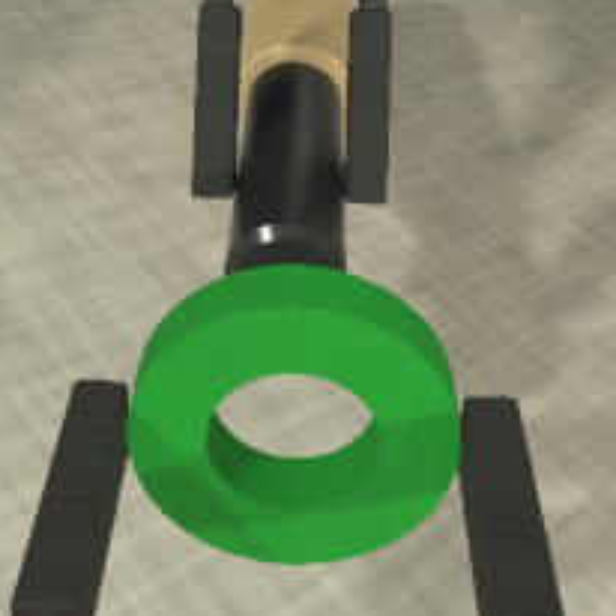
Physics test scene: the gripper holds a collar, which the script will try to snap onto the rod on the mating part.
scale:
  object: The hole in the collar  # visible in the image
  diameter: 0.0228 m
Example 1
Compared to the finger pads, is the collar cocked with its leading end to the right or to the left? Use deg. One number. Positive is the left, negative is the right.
0
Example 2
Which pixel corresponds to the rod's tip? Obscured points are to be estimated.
(285, 282)
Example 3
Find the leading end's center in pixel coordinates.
(294, 394)
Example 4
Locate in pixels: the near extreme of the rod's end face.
(286, 239)
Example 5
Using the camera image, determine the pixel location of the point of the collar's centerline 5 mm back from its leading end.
(293, 421)
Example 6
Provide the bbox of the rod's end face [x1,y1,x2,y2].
[234, 239, 336, 323]
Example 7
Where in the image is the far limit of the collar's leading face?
(289, 512)
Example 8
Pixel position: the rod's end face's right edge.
(336, 284)
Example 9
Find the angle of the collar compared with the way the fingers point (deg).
0
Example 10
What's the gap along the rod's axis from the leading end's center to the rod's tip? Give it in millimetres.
25.4 mm
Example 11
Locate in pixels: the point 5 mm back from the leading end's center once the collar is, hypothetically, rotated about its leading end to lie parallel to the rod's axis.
(293, 421)
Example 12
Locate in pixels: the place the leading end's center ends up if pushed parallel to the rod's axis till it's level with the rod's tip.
(298, 279)
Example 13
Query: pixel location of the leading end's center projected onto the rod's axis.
(279, 397)
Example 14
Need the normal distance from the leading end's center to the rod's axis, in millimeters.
2.2
